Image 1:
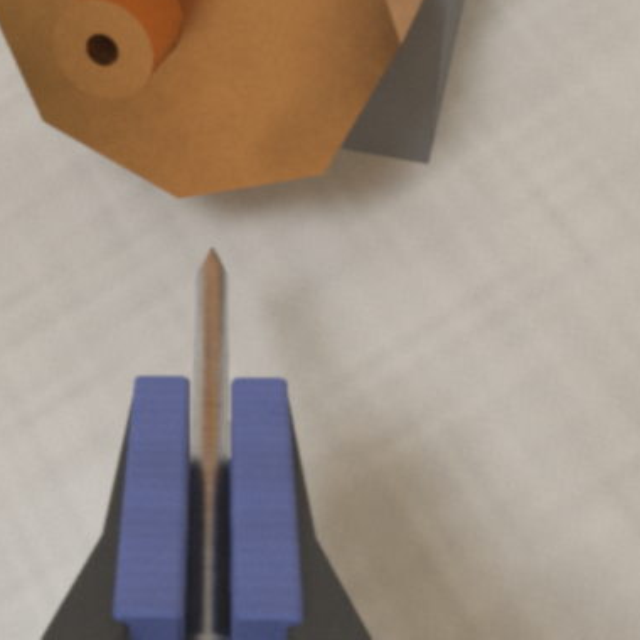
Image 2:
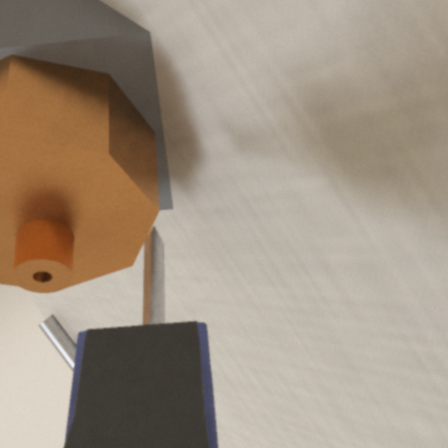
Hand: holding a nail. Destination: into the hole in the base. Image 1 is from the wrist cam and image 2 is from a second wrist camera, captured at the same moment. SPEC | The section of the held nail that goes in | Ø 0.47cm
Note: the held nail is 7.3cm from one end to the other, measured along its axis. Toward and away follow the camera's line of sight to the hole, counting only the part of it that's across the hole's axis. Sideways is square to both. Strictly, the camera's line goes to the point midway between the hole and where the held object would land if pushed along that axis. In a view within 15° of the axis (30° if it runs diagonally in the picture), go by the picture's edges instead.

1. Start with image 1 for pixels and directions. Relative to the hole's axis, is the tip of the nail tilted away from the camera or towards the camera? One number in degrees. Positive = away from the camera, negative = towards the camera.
10
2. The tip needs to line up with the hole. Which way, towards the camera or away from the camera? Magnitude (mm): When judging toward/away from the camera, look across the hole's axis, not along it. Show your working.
Image 1: tip at (212,249), hole at (102,50)
Image 2: tip at (153,227), hole at (42,276)
Let g be the gap along the axis, d the offset away from image 1's camera, and s the offset to the right in image 1
s ≈ 30.0 mm
In image 1 it looks 10.3 mm out along the axis: 0.57 g + 0.81 d - 0.12 s = 10.3
In image 2 it looks -12.8 mm out along the axis: 0.84 g + 0.16 d - 0.52 s = -12.8
Solving: g = 0.1 mm, d = 17.1 mm
Answer: Towards, 17.1 mm
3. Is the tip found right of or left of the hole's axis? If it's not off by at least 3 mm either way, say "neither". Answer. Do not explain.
Right
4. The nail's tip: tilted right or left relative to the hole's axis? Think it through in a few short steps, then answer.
Tip at (212,249)
50 mm back along its center line: (209,502)
If it were straight, that would be at (73,484)
The difference has a component of 116.1 px right
At about 8.67 px/mm, that's 116.1 / 8.67 = 13.4 mm
Its rear end leans asin(13.4 / 50) = 16° that way, so its tip points left
Answer: Left
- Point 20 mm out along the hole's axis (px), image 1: (40,115)
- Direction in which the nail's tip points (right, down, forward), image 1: [0.03, -0.49, 0.87]
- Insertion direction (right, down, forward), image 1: [0.34, -0.47, 0.81]
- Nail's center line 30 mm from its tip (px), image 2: (153,312)
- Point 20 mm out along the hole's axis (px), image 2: (37,348)
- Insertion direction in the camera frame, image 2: [-0.02, -0.74, 0.67]
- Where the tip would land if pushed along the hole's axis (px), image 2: (153,226)
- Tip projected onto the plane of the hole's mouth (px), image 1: (212,248)
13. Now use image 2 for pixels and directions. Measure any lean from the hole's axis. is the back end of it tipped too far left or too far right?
left
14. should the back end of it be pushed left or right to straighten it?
right
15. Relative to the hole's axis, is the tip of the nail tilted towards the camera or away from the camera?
Away
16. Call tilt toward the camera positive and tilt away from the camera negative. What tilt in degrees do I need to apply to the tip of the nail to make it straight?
+18°
